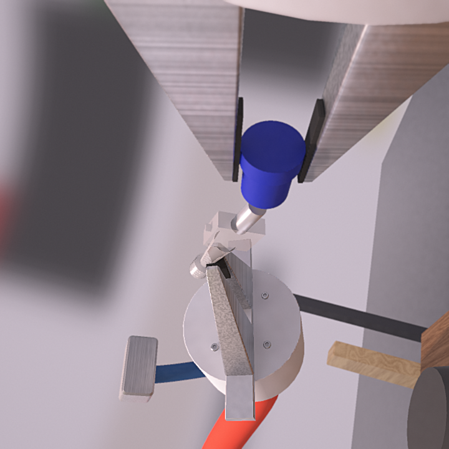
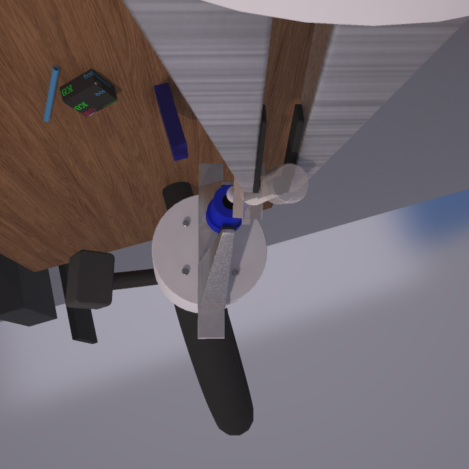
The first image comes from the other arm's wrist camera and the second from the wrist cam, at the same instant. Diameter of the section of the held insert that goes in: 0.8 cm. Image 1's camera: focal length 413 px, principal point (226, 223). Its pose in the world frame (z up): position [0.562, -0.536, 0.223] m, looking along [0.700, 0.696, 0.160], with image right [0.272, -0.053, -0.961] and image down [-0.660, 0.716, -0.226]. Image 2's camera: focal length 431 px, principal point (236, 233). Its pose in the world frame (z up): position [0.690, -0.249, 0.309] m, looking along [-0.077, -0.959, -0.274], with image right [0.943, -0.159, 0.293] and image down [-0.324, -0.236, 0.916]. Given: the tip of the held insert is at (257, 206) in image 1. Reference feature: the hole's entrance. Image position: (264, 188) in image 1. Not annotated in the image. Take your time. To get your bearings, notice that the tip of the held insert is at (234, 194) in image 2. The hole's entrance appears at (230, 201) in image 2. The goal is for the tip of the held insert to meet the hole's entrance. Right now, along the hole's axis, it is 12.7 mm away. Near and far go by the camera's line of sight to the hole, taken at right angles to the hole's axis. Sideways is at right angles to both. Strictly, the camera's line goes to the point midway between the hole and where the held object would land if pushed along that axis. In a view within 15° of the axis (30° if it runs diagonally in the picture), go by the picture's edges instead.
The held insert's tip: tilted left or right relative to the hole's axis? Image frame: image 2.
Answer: Left

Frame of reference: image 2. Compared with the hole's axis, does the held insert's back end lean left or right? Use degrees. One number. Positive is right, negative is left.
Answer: 9

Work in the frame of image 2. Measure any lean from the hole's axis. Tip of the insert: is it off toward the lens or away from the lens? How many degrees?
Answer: Away from the lens, 16°

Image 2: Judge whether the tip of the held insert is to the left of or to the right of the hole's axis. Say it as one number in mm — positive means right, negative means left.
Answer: 0.5
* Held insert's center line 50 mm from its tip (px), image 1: (216, 251)
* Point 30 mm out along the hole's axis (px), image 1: (257, 226)
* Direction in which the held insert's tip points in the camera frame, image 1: [0.34, -0.40, -0.85]
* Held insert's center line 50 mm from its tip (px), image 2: (263, 188)
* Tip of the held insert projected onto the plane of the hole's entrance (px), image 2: (230, 203)
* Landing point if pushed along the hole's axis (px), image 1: (260, 188)
